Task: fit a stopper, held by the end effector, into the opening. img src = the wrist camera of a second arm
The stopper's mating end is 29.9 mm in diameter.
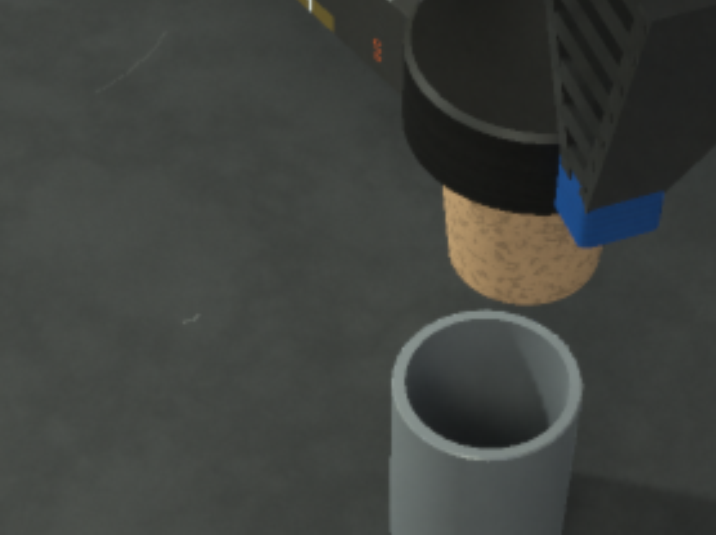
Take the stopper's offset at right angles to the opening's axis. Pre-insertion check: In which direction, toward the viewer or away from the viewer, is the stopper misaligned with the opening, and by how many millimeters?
Away from the viewer, 1.7 mm

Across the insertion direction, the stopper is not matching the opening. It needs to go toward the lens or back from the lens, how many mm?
Toward the lens, 1.7 mm.

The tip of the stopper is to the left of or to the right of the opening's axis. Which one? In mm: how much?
Right, 4.3 mm

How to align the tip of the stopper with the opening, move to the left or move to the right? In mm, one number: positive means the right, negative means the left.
-4.3

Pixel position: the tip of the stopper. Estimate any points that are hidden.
(523, 247)

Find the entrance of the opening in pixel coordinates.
(487, 382)

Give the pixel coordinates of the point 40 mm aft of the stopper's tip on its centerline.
(542, 67)

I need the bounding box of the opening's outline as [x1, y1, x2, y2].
[405, 318, 569, 448]

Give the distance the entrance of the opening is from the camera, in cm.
34.1 cm

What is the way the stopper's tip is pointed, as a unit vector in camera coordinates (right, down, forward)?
[0.03, 0.57, 0.82]

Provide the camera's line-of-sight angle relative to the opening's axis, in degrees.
38°

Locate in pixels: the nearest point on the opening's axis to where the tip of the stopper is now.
(497, 252)

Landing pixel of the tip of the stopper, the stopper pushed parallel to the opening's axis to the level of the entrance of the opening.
(511, 376)
